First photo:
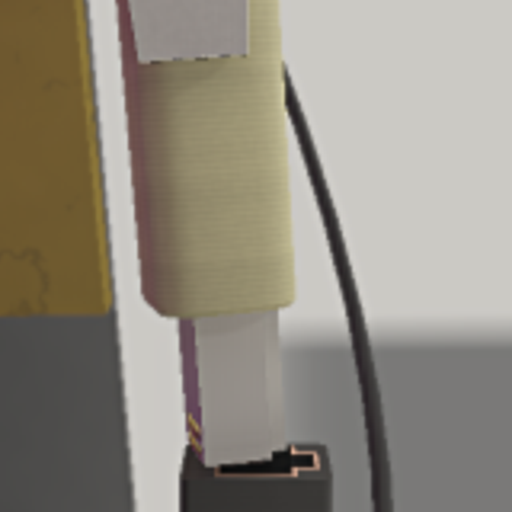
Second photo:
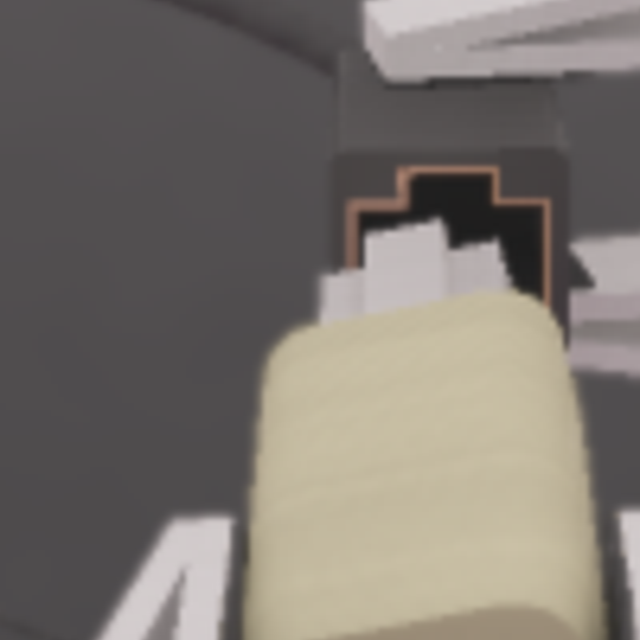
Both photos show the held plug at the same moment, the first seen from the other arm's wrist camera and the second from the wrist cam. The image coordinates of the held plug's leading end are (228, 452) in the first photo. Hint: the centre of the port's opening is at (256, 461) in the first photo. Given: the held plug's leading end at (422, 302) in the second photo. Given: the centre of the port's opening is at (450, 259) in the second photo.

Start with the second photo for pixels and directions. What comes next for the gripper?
Tilt the held plug's rear end 4° to the near side, pivoting on its tip. Roll it 11° clockwise, as seen from its rear end. Shift the held plug 1.9 mm right and 2.8 mm to the near side. Then push it straight in.
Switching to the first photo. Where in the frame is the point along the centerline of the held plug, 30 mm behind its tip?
(205, 146)
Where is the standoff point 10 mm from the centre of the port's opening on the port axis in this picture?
(256, 362)
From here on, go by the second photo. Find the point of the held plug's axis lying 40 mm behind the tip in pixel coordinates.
(428, 612)
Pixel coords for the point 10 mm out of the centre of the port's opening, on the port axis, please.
(453, 313)
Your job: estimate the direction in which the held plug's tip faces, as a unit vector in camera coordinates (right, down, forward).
[-0.04, -0.43, 0.90]
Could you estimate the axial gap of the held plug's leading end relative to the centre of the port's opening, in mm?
0.4 mm
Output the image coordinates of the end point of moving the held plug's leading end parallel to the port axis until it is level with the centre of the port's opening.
(422, 300)
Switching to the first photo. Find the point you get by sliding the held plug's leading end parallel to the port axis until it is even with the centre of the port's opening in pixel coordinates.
(228, 456)
